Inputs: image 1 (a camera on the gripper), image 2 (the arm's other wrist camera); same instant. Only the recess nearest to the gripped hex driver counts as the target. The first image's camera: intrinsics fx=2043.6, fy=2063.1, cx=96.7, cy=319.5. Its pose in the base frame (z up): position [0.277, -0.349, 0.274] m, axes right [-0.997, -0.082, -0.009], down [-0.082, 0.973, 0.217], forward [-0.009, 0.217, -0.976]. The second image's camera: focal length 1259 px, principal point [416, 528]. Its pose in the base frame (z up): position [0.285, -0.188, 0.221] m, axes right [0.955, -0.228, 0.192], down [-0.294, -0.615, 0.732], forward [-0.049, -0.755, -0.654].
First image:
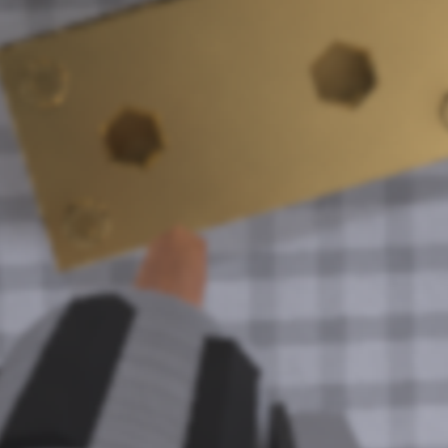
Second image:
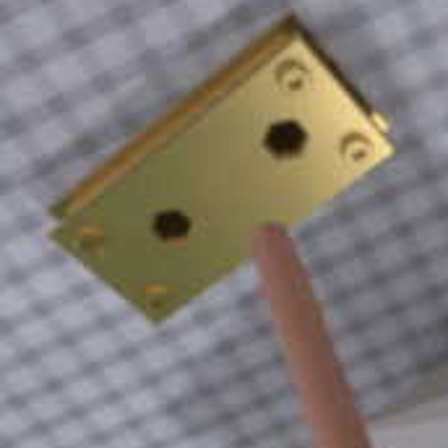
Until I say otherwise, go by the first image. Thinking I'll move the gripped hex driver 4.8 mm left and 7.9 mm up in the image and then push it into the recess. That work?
No. Tilt the gripped hex driver's tail end 5° right, pivoting on its tip. Twist it 14° counterclockwise, as seen from its tail end. Then make that move, and slide it straight in.
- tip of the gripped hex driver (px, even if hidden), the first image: [178, 256]
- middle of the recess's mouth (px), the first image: [133, 139]
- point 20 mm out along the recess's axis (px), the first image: [134, 161]
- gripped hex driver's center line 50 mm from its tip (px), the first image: [146, 364]
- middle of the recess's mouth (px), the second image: [286, 140]
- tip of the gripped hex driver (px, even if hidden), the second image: [269, 238]
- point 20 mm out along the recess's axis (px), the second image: [300, 200]
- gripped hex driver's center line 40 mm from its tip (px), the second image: [324, 394]
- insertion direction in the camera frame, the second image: [-0.19, -0.73, 0.65]
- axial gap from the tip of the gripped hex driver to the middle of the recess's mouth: 38.6 mm
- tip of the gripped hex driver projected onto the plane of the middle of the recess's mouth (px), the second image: [244, 114]
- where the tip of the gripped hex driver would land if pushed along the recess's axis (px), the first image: [169, 200]
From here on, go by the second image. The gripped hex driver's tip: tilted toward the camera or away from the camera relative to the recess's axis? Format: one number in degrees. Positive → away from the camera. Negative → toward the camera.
1
